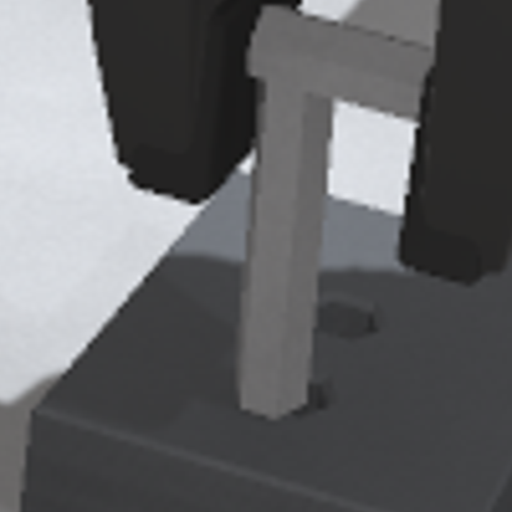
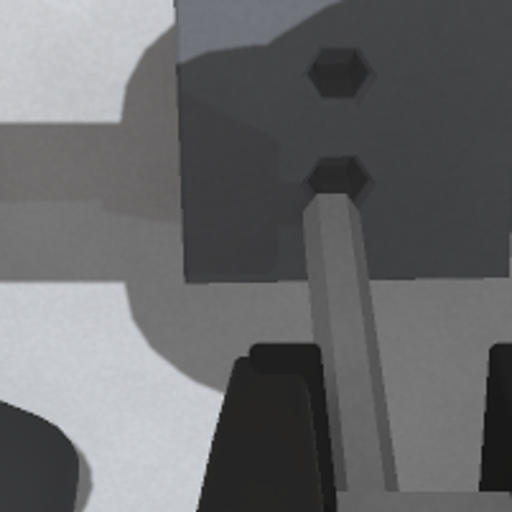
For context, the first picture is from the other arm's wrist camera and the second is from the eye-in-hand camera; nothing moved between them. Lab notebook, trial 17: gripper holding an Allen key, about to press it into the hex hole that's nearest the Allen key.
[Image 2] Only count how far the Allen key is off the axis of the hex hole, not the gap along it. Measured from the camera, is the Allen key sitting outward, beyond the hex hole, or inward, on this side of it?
Outward
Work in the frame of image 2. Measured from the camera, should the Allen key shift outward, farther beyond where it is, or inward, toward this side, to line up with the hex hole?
Inward
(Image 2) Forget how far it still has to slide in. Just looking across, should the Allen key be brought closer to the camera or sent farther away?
closer
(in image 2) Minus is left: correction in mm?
1.1 mm
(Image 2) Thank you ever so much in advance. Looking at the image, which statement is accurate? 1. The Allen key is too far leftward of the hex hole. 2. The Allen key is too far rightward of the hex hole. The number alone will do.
1
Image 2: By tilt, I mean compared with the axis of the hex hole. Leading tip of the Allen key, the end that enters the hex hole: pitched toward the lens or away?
Toward the lens
